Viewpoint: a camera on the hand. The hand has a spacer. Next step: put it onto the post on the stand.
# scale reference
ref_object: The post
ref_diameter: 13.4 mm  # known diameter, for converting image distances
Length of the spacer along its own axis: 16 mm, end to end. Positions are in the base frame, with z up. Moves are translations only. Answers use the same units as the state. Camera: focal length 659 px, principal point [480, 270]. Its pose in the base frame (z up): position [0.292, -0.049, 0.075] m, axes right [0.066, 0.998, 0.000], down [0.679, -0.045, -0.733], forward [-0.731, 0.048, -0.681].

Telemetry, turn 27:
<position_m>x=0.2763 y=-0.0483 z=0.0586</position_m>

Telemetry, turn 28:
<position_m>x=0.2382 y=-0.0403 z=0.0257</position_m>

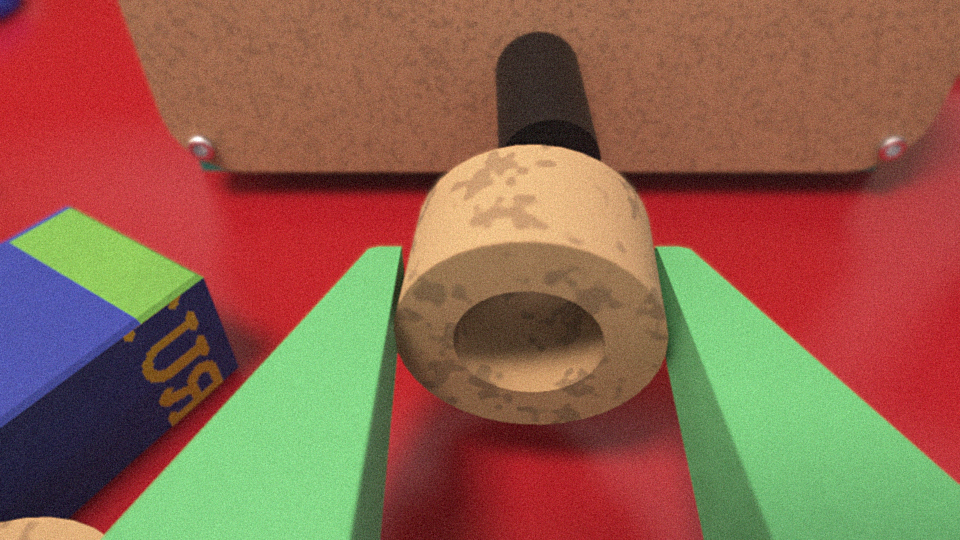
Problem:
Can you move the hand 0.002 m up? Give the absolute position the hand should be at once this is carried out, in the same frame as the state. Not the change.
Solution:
x=0.2382 y=-0.0403 z=0.0277
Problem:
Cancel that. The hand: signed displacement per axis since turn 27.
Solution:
x=-0.0381 y=0.0080 z=-0.0329
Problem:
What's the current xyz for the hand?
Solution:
x=0.2382 y=-0.0403 z=0.0257
